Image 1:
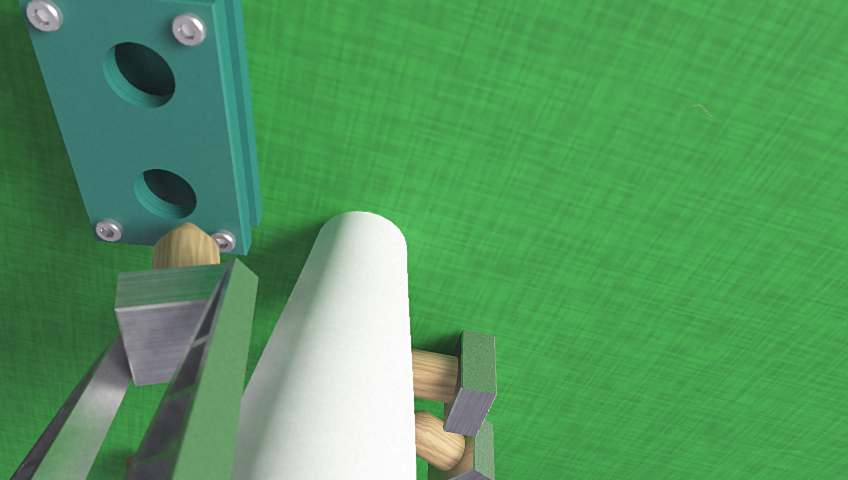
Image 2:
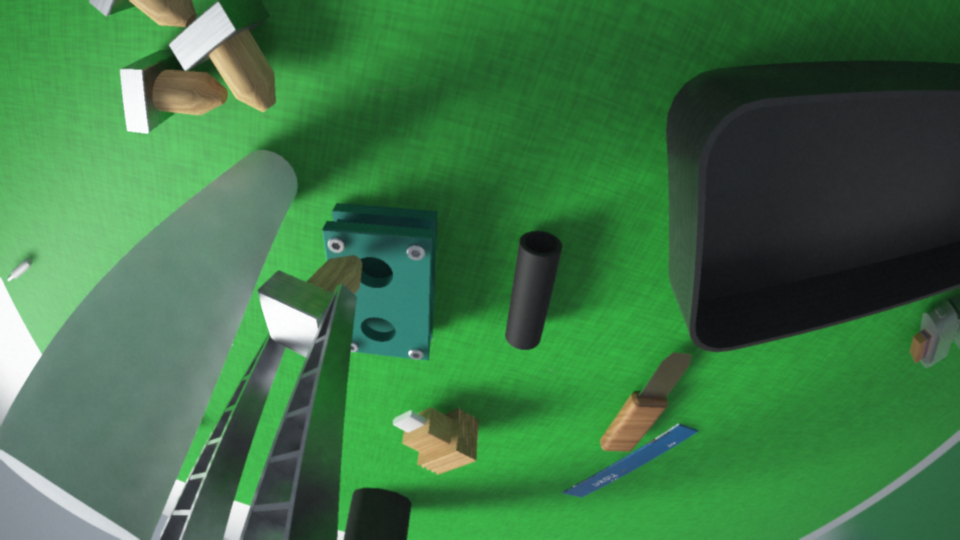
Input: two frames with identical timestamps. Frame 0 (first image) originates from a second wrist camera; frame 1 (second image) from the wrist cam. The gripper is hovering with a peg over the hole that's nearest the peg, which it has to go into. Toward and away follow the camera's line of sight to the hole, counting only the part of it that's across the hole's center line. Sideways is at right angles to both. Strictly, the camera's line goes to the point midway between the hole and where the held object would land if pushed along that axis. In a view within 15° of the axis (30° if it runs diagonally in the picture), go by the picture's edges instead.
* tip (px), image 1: x=186, y=230
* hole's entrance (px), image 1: x=165, y=194
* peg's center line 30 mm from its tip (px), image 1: x=186, y=314
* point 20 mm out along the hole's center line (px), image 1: x=133, y=246
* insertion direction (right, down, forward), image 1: [0.05, -0.64, 0.77]
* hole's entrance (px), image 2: x=373, y=272
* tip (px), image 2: x=355, y=261
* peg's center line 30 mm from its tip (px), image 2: x=307, y=313
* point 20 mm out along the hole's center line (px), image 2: x=361, y=309
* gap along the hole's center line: 3.7 mm
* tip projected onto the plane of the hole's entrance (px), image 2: x=358, y=255
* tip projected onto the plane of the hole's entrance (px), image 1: x=191, y=221
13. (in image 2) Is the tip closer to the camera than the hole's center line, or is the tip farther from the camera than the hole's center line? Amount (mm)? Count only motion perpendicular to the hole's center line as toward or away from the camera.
closer, 5.9 mm
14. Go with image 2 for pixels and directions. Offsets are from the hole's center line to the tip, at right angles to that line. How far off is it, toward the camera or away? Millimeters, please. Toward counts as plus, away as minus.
+5.9 mm
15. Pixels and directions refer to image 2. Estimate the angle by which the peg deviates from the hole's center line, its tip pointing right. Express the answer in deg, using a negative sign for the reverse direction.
+17.4
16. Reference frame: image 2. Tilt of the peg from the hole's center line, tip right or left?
right
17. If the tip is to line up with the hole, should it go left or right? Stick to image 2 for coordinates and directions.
right
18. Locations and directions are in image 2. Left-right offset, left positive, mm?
7.7 mm
